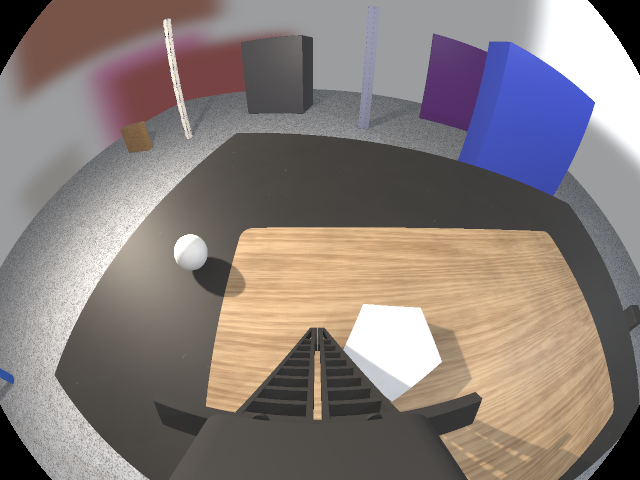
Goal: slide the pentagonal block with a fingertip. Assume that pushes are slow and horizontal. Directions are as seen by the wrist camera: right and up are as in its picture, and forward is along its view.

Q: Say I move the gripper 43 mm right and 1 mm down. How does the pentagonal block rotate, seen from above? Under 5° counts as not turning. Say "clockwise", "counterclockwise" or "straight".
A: clockwise
